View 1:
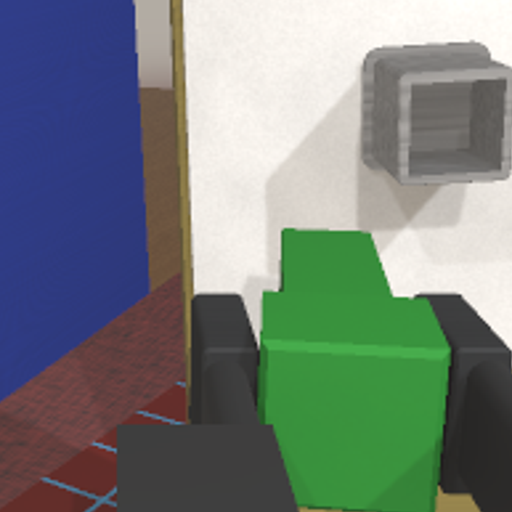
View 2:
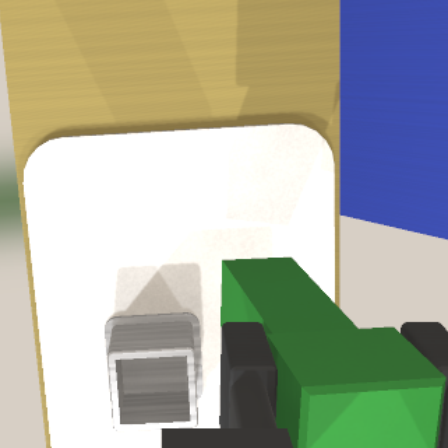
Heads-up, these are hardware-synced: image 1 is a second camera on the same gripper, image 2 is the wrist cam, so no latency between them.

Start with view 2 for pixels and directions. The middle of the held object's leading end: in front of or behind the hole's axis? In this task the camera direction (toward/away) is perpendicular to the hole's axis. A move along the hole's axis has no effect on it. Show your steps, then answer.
View 2: tip at (255, 291), hole at (153, 390)
View 1: tip at (323, 271), hole at (456, 128)
Let g be the gap along the axis, d the offset away from view 2's camera, and s the offset to the right in view 2
s ≈ 27.3 mm
In view 2 it looks -23.7 mm out along the axis: 0.41 g + 0.9 d - 0.14 s = -23.7
In view 1 it looks -4.2 mm out along the axis: 0.37 g - 0.59 d - 0.72 s = -4.2
Solving: g = 3.8 mm, d = -23.8 mm
Final answer: in front
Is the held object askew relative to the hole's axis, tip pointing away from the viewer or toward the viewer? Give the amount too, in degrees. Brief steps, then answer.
Tip at (255, 291)
50 mm back along its center line: (326, 390)
If it were straight, that would be at (284, 377)
The difference has a component of 19.1 px away from the viewer
At about 5.19 px/mm, that's 19.1 / 5.19 = 3.7 mm
Its back end leans asin(3.7 / 50) = 4° that way, so its tip points toward the viewer
Final answer: 4° toward
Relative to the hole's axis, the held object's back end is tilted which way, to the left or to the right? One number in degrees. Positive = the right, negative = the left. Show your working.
Tip at (255, 291)
50 mm back along its center line: (326, 390)
If it were straight, that would be at (284, 377)
The difference has a component of 40.8 px to the right
At about 5.66 px/mm, that's 40.8 / 5.66 = 7.2 mm
Its back end leans asin(7.2 / 50) = 8° that way, so its tip points to the left
Final answer: 8
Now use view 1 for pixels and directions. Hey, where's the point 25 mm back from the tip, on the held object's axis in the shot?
(330, 314)
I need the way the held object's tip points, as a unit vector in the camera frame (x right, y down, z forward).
[0.15, -0.25, 0.96]
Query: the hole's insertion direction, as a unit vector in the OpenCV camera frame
[-0.01, -0.31, 0.95]
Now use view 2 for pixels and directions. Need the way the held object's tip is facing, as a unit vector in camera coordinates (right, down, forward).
[-0.15, -0.33, 0.93]
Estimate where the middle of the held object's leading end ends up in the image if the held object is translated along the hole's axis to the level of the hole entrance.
(253, 286)
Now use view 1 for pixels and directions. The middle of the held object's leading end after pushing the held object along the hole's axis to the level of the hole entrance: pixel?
(319, 264)
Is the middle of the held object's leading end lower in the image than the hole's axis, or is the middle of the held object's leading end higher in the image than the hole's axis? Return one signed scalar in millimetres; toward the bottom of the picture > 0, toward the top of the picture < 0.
27.0
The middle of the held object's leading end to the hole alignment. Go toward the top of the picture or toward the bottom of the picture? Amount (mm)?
27.0 mm up
